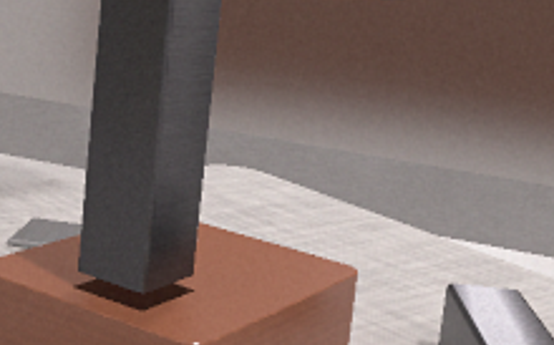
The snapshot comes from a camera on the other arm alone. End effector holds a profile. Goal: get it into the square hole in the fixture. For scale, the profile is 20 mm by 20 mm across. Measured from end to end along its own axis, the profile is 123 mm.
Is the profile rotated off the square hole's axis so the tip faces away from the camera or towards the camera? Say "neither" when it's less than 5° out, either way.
neither

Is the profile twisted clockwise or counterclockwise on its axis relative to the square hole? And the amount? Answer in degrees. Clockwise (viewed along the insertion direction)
0°

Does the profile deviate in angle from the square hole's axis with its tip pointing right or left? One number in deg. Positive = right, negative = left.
0
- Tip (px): (136, 272)
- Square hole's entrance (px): (134, 288)
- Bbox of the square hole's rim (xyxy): [71, 268, 196, 311]
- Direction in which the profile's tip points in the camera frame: [-0.11, 0.98, 0.15]
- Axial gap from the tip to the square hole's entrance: 3.9 mm
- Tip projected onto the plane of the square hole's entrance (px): (134, 288)
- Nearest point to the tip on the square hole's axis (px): (136, 272)
